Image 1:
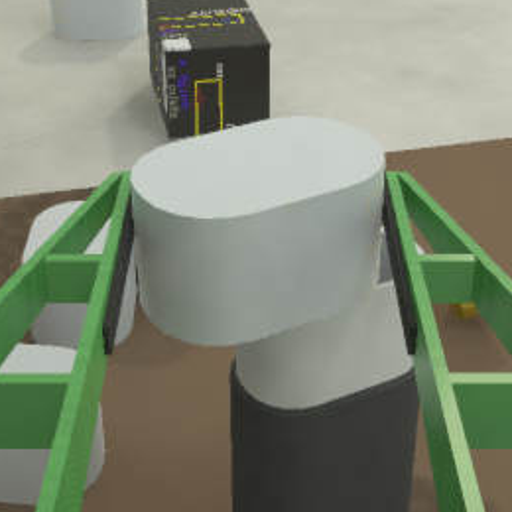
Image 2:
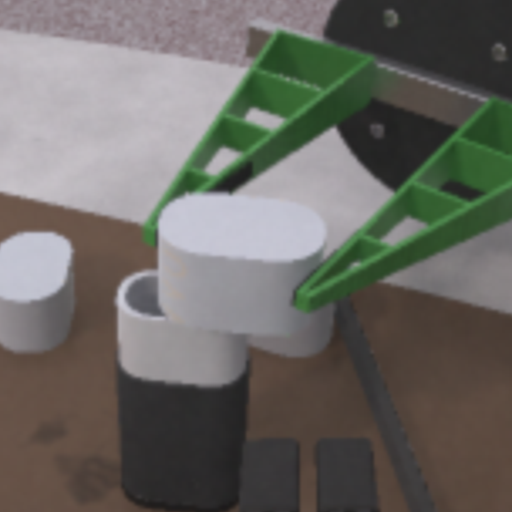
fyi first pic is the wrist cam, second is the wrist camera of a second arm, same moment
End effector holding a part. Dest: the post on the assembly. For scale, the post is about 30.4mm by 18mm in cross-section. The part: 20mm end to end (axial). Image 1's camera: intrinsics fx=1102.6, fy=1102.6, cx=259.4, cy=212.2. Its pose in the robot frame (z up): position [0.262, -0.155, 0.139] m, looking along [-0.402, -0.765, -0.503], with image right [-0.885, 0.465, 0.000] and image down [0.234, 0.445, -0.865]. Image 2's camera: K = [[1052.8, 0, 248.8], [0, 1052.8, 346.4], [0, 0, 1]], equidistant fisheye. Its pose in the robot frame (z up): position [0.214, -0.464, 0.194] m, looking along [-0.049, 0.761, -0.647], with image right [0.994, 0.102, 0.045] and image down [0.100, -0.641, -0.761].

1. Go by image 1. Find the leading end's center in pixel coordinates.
[261, 285]

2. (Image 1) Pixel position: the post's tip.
[331, 264]

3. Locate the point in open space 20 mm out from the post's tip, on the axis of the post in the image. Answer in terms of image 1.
[335, 148]

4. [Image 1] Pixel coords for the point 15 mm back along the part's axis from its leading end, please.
[259, 197]

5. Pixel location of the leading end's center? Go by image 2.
[237, 299]

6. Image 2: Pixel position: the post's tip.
[183, 297]

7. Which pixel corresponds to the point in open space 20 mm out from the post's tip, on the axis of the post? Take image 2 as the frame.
[184, 224]

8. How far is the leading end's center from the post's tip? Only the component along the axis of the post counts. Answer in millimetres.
0 mm

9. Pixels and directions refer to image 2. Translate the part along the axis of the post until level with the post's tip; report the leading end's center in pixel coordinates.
[237, 301]

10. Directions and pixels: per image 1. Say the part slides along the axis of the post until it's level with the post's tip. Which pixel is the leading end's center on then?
[261, 287]

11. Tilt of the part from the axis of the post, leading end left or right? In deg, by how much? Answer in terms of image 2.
1° left

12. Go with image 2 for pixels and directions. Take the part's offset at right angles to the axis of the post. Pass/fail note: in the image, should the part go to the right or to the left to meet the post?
To the left

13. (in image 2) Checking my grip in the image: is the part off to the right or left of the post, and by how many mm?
Right, 12 mm

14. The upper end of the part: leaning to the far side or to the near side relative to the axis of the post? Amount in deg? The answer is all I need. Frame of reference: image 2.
0°

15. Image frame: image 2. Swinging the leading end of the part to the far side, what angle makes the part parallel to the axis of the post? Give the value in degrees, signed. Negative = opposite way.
0

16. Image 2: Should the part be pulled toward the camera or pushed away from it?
pushed

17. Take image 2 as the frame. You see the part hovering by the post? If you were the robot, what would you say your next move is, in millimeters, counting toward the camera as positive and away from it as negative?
-1 mm

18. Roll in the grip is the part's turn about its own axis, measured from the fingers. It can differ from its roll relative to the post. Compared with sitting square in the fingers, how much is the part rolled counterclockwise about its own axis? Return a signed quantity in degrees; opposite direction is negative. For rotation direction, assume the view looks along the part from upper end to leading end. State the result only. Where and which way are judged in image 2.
+28

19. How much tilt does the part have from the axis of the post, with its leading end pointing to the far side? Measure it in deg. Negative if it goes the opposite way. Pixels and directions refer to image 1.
0
